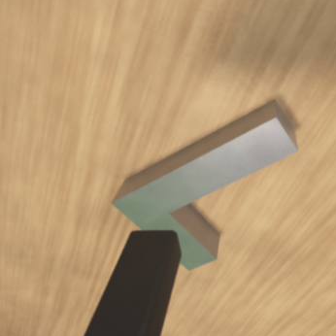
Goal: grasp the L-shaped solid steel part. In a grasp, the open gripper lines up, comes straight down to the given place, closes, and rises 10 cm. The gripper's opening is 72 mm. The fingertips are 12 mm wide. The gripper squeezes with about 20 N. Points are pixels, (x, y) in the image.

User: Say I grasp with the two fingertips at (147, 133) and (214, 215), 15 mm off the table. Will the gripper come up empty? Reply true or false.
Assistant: false
